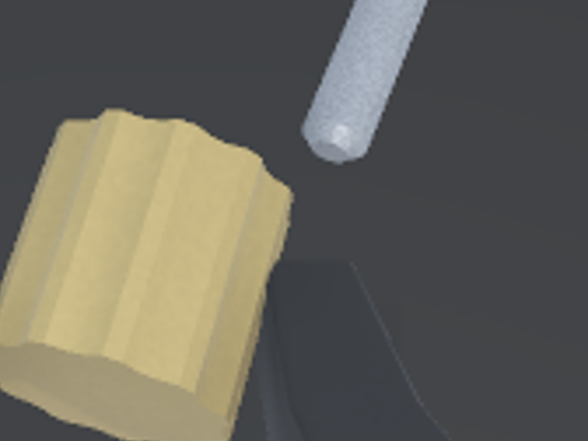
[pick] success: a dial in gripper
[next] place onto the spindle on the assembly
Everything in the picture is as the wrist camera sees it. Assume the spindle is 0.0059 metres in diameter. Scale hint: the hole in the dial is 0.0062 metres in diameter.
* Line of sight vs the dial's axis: 64.1°
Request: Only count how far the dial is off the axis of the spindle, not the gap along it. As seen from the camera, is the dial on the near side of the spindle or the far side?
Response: far
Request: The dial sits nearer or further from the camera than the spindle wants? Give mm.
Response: Further, 1.1 mm.
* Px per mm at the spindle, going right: 11.7
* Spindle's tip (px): (329, 151)
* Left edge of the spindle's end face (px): (311, 144)
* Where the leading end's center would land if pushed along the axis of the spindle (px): (204, 105)
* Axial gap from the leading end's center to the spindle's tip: 7.8 mm
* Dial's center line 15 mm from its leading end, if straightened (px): (100, 333)
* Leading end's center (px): (170, 180)
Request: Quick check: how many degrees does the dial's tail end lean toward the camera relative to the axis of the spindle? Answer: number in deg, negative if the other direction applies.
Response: 2.7
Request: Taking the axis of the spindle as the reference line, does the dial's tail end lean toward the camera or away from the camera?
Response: Toward
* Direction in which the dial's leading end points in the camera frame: [0.29, -0.89, 0.36]
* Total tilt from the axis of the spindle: 6.9°
